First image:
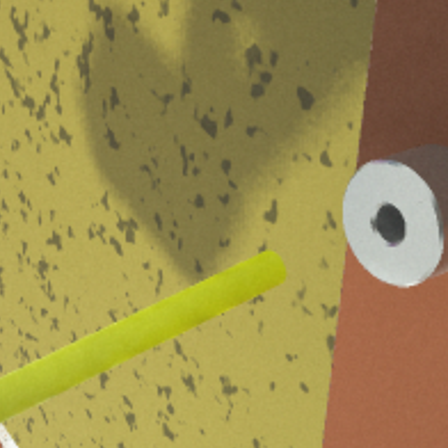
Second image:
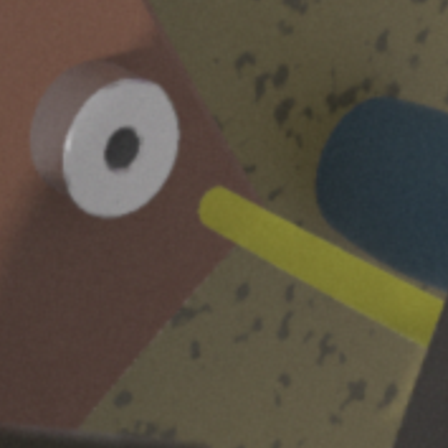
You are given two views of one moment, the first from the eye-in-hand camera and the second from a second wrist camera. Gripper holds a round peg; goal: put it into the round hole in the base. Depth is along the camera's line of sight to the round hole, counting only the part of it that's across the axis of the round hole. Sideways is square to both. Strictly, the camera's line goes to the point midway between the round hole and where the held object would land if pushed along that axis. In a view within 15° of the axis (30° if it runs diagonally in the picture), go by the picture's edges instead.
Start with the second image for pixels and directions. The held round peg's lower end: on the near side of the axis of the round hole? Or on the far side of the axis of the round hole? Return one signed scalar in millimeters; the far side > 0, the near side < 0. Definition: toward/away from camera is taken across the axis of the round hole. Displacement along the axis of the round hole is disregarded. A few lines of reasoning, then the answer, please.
The second image: tip at x=216, y=207, round hole at x=124, y=150
The first image: tip at x=273, y=267, round hole at x=388, y=224
Let g be the gap along the axis, d the offset away from the second image's camera, and s the offset downward in the second image
s ≈ 0.3 mm
In the second image it looks 11.4 mm out along the axis: 0.62 g + 0.79 d = 11.4
In the first image it looks 13.3 mm out along the axis: 0.72 g - 0.18 d - 0.67 s = 13.3
Solving: g = 18.7 mm, d = -0.2 mm
Answer: -0.2
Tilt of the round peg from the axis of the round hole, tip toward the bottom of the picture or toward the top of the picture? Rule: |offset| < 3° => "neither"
neither
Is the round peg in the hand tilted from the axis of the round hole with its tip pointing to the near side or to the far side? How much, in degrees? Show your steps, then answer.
If it were straight, the round peg would be seen about 43° from end-on
It's seen about 37° from end-on
Its back end leans 43 - 37 = 6° to the near side, so its tip points to the far side
Answer: far side, 6°
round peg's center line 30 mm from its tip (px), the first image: x=56, y=373
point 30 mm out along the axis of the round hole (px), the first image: x=193, y=294
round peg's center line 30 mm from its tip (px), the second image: x=398, y=306
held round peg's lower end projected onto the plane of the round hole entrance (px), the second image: x=122, y=151
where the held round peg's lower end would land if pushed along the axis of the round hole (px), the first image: x=389, y=225
